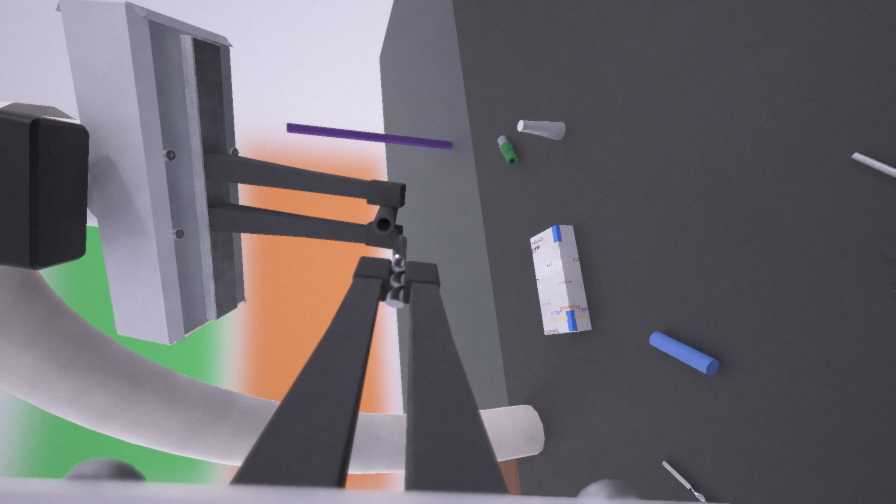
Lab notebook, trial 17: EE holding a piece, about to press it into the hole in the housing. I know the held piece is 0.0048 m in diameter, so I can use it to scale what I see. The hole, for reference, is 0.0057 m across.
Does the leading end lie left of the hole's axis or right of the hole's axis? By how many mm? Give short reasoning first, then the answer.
Leading end at (401, 240), hole at (383, 224)
Gap along the axis ≈ 1.0 mm
Pushed straight in, it lands at (401, 239)
Its miss has a component of 16.7 px right
Scale that way ≈ 2.51 px/mm
Offset = 16.7 / 2.51 = 6.7 mm
Answer: 6.7 mm right
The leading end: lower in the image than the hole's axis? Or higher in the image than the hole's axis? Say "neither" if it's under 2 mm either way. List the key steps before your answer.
Leading end at (401, 240), hole at (383, 224)
Gap along the axis ≈ 1.0 mm
Pushed straight in, it lands at (401, 239)
Its miss has a component of 15.2 px down in the image
Scale that way ≈ 2.42 px/mm
Offset = 15.2 / 2.42 = 6.3 mm
Answer: Lower
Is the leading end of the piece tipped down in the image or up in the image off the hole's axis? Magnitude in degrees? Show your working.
Leading end at (401, 240)
50 mm back along its center line: (396, 289)
If it were straight, that would be at (396, 289)
The difference has a component of 0.0 px down in the image
At about 3.32 px/mm, that's 0.0 / 3.32 = 0.0 mm
Its rear end leans asin(0.0 / 50) = 0° that way
Answer: 0°
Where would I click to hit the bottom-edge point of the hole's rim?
(384, 231)
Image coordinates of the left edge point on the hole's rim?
(376, 224)
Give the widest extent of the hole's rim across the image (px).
14
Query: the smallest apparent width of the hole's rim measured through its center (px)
14
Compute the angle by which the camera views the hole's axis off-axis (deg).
14
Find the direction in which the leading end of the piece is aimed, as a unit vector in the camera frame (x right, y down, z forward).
[-0.07, -0.31, 0.95]
